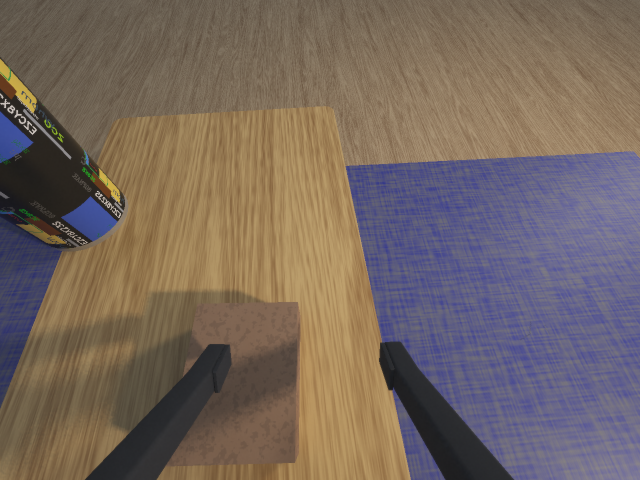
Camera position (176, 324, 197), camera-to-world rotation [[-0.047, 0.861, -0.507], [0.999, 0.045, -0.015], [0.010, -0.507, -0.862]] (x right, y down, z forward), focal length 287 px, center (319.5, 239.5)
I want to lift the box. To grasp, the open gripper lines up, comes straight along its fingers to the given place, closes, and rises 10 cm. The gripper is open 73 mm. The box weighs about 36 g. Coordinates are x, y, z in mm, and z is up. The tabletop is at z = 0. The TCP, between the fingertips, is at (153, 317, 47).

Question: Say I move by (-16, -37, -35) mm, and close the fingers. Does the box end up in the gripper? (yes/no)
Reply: yes
